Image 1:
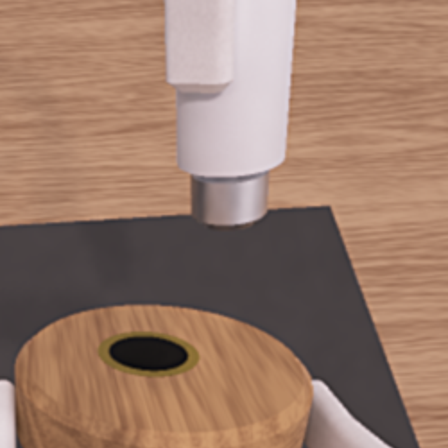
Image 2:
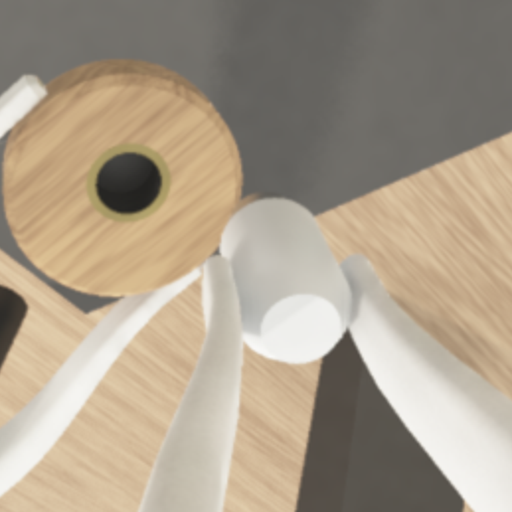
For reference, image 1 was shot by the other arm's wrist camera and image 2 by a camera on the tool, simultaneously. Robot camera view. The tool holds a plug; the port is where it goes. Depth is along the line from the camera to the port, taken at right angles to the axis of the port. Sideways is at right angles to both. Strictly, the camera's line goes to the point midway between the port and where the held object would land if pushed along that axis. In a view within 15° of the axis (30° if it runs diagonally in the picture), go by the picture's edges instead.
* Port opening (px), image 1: (148, 353)
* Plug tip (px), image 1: (228, 220)
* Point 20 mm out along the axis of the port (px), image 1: (156, 264)
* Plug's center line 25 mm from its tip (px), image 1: (231, 105)
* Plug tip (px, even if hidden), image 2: (262, 220)
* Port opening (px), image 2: (128, 183)
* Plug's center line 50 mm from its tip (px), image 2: (299, 327)
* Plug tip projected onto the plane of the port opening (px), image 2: (237, 183)
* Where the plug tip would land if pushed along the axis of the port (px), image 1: (214, 313)
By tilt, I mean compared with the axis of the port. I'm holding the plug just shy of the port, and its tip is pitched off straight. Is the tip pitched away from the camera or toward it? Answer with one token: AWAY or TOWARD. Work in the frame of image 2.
AWAY
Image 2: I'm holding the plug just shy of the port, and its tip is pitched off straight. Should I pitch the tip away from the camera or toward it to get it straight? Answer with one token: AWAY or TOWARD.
TOWARD
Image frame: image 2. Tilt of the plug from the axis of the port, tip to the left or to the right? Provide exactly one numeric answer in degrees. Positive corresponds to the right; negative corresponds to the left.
6
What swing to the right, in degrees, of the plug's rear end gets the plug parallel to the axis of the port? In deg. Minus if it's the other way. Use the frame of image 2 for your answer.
6
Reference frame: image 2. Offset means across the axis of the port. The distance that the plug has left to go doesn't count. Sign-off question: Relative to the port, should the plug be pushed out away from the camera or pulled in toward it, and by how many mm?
In toward the camera, 14.0 mm
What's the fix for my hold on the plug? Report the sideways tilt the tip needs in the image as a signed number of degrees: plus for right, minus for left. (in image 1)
-6°
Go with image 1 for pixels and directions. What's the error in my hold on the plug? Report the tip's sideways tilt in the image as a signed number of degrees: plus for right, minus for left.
6°
